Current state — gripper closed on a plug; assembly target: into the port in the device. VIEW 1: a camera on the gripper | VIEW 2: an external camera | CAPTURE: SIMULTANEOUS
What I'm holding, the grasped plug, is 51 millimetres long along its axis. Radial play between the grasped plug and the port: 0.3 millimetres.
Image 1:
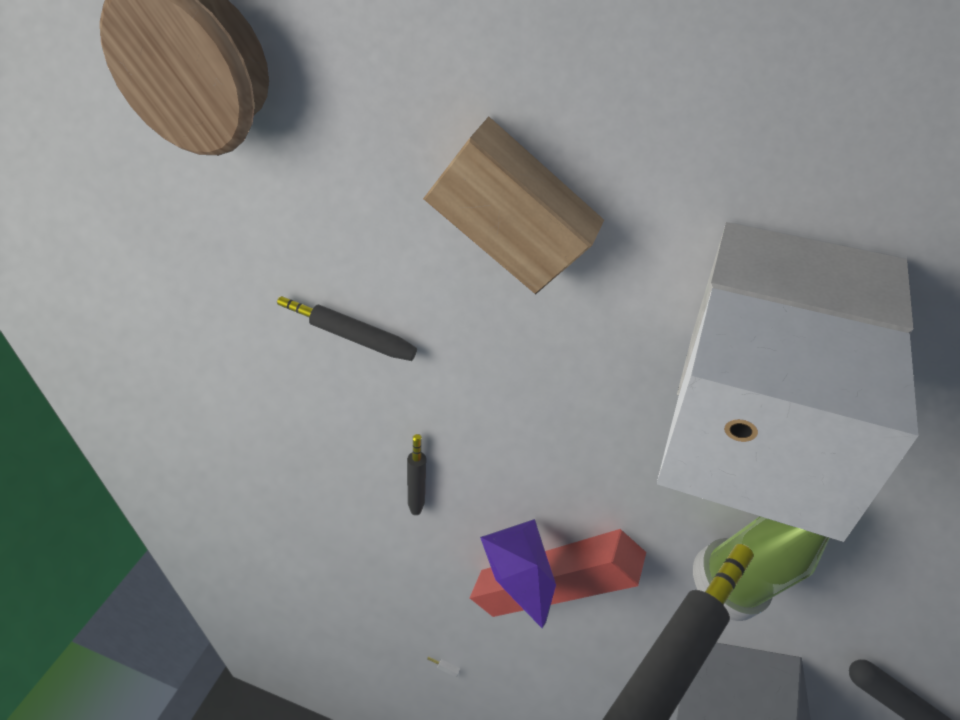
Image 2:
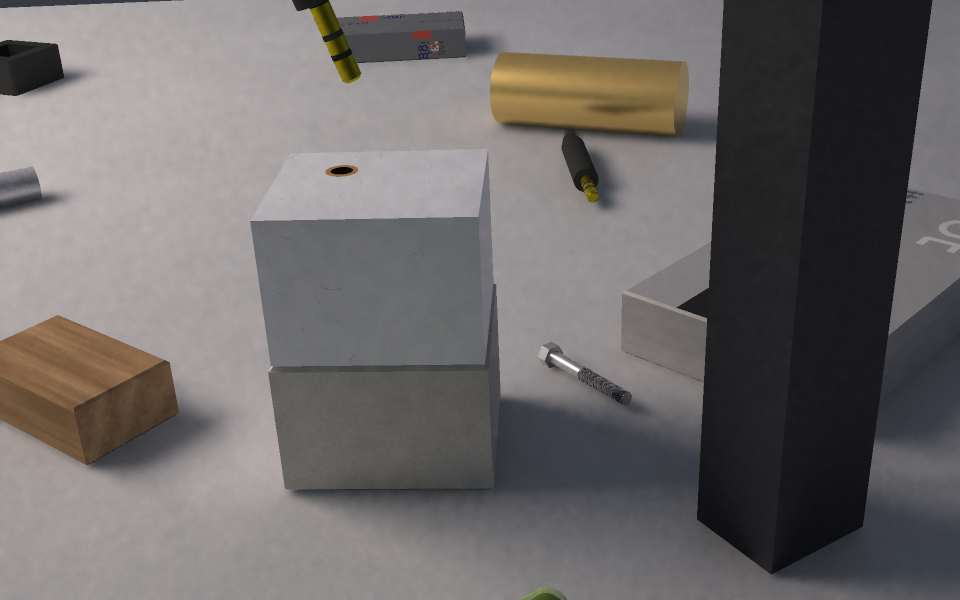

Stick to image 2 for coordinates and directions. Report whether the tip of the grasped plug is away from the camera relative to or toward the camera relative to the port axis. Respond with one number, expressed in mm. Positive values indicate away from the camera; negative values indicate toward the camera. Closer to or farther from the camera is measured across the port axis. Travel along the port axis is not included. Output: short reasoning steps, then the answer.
Image 2: tip at [353, 80], port at [341, 170]
Image 1: tip at [745, 549], port at [740, 430]
Let g be the gap along the axis, d the offset away from image 2's camera, and s the offset to the right in image 2
s ≈ 3.5 mm
In image 2 it looks 14.9 mm out along the axis: 0.94 g + 0.34 d = 14.9
In image 1 it looks 20.5 mm out along the axis: 0.72 g - 0.69 d - 0.02 s = 20.5
Solving: g = 19.3 mm, d = -9.6 mm
Answer: -9.6

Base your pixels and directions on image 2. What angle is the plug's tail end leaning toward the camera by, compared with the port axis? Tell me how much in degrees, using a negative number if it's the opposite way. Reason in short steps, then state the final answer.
If it were straight, the plug would be seen about 75° from end-on
It's seen about 78° from end-on
Its tail end leans 78 - 75 = 3° away from the camera, so its tip points toward the camera
Answer: -3

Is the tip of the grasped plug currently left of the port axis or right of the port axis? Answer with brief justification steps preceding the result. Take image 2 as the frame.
Tip at [353, 80], port at [341, 170]
Gap along the axis ≈ 19.2 mm
Pushed straight in, it lands at [363, 187]
Its miss has a component of 19.6 px right
Scale that way ≈ 5.63 px/mm
Offset = 19.6 / 5.63 = 3.5 mm
Answer: right

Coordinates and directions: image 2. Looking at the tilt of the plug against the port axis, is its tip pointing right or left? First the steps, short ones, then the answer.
Tip at [353, 80]
10 mm back along its center line: [328, 24]
If it were straight, that would be at [347, 20]
The difference has a component of 19.7 px left
At about 6.14 px/mm, that's 19.7 / 6.14 = 3.2 mm
Its tail end leans asin(3.2 / 10) = 19° that way, so its tip points right
Answer: right
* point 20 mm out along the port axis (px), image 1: [727, 515]
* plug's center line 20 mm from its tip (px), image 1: [690, 634]
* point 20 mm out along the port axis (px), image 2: [330, 62]
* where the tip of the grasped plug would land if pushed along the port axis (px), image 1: [756, 467]
